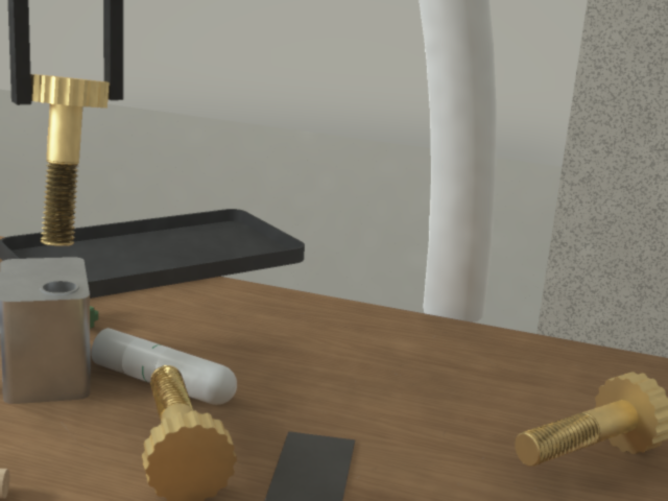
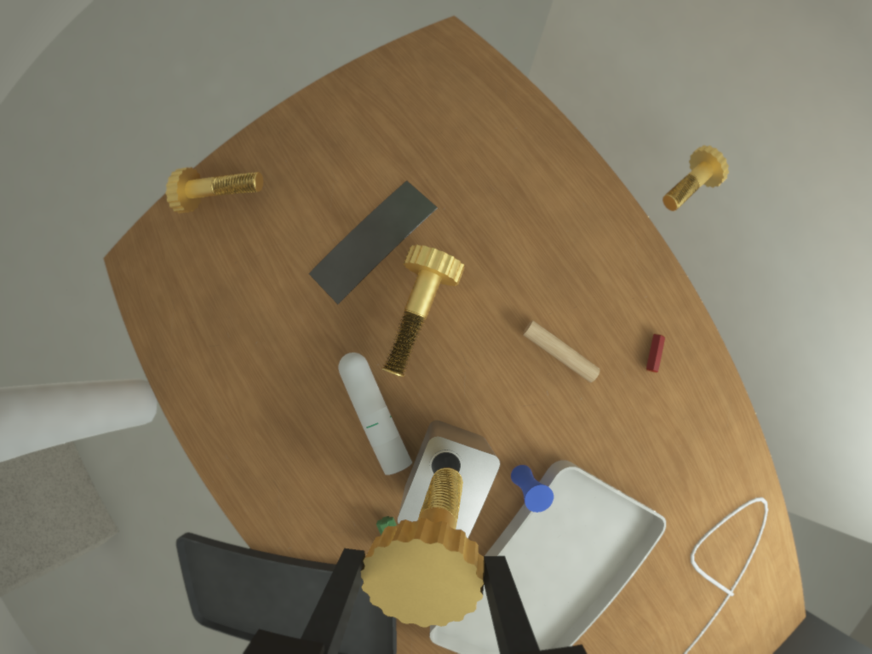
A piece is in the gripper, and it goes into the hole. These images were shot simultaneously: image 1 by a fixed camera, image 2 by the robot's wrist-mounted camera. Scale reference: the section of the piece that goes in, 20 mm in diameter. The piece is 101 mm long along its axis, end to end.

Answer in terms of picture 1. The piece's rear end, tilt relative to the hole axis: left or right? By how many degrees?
5 degrees right
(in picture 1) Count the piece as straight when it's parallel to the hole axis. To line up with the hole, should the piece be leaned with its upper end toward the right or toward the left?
Its upper end should be leaned toward the left.
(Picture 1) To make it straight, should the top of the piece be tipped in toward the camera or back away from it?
It should be tipped 9 degrees in toward the camera.
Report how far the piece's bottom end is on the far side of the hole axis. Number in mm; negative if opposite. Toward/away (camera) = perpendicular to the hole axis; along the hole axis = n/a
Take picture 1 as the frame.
+1.7
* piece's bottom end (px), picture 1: [57, 243]
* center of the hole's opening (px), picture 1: [59, 286]
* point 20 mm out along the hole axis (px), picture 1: [58, 256]
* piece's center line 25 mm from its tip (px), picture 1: [60, 203]
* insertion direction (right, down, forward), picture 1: [-0.07, 0.94, 0.33]
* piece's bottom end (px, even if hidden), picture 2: [447, 481]
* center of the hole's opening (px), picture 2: [446, 466]
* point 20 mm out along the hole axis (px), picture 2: [447, 474]
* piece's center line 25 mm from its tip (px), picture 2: [442, 499]
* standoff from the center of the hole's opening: 28.2 mm
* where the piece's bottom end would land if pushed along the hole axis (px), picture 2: [445, 468]
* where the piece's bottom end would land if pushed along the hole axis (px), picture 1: [58, 285]
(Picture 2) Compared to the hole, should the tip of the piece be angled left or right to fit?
Left.
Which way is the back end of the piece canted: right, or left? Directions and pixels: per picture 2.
It's canted left.
